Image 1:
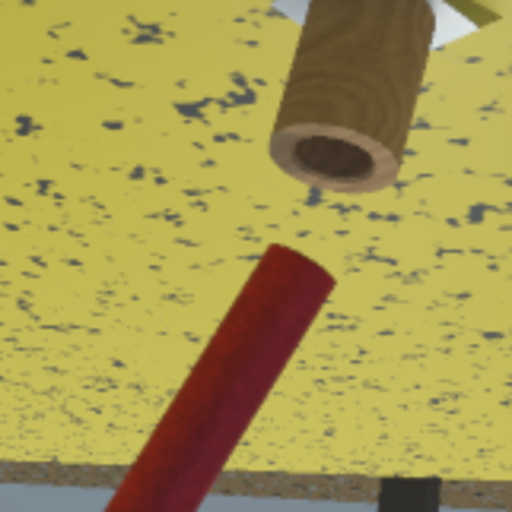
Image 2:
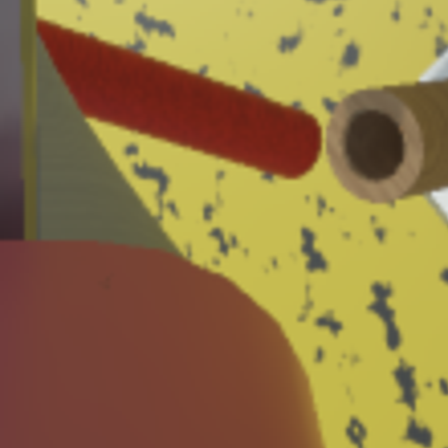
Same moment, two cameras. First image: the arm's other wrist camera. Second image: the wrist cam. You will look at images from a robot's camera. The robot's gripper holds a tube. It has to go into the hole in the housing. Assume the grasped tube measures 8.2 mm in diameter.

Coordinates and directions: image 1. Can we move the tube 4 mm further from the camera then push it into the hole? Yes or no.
No. That move goes the wrong way. Swing the tube's rear end 16 degrees to the right and 9 degrees nearer to the camera, pivoting on its tip. Shift the tube 4 mm nearer to the camera. Then slide it straight in.
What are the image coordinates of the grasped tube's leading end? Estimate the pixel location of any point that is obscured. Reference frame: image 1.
(302, 264)
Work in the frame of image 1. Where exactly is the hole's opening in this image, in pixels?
(332, 160)
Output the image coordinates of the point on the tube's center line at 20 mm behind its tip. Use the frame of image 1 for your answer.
(202, 425)
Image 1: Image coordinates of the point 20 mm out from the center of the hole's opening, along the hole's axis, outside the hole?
(285, 332)
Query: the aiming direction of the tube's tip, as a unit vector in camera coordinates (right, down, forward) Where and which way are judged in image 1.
[0.53, -0.85, 0.08]
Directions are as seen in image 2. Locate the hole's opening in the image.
(372, 145)
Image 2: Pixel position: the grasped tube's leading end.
(295, 144)
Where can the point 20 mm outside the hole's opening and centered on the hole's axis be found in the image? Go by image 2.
(271, 163)
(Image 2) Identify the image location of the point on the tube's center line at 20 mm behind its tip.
(175, 105)
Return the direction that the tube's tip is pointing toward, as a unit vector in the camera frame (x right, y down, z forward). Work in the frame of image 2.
[0.73, 0.27, 0.62]
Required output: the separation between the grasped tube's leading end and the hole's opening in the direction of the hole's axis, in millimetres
11
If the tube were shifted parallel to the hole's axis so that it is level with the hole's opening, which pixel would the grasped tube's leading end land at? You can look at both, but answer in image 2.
(347, 136)
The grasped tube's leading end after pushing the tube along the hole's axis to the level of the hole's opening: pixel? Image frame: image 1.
(326, 176)
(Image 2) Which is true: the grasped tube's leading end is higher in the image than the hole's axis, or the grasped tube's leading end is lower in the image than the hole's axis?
higher
